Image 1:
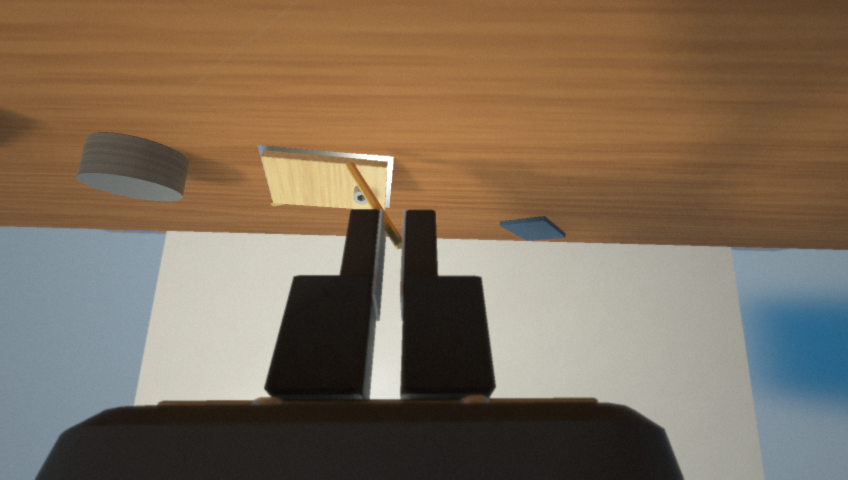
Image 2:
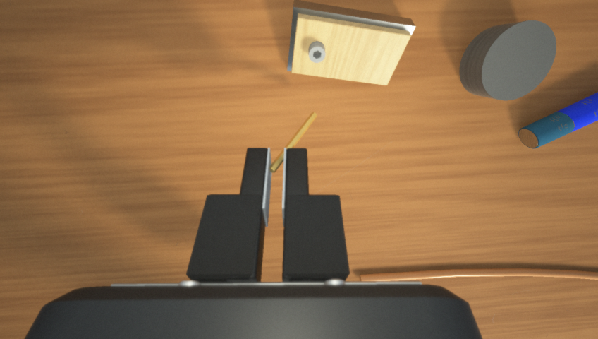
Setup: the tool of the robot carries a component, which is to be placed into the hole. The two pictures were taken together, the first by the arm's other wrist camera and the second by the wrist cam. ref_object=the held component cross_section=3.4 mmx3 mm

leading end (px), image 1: (349, 165)
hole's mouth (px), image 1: (361, 198)
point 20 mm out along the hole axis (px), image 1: (357, 231)
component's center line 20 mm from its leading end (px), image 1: (371, 199)
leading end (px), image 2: (314, 114)
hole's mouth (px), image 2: (317, 54)
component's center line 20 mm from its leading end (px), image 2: (296, 138)
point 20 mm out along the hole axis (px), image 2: (318, 80)
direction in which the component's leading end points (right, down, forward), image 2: [0.46, -0.68, 0.57]
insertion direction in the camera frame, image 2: [0.01, -0.80, 0.59]
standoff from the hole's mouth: 10.7 mm
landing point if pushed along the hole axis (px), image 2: (313, 101)
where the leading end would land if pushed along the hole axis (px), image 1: (352, 148)

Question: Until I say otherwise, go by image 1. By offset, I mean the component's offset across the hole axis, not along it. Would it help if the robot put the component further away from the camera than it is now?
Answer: Yes

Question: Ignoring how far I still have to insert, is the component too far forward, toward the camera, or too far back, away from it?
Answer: It's too far forward.

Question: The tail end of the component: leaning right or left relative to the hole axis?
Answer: right

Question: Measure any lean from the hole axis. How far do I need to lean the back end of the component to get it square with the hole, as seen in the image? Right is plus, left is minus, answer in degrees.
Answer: -26.5°

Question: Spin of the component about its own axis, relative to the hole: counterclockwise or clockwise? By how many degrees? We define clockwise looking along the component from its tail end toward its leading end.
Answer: Hard to tell from this view: probably between 2.0° counterclockwise and 35.0° counterclockwise. I'd look again from closer, or from another side.

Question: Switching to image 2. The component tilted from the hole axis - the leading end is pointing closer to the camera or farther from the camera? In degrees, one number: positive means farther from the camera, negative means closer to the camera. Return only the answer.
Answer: 5.6

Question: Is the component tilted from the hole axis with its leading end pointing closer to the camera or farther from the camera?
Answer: farther
